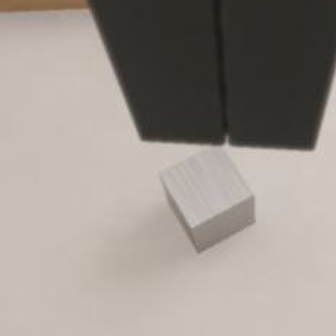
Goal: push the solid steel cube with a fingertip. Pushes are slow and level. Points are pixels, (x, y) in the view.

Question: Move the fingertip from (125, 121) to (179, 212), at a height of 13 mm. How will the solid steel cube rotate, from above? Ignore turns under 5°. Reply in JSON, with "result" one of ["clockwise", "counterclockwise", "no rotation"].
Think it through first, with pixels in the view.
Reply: In the view, it goes mostly down.
The center of mass is at (208, 198).
The push's line passes left of the center of mass.
Pushing down, left of the center of mass, turns it counterclockwise.
Answer: {"result": "counterclockwise"}
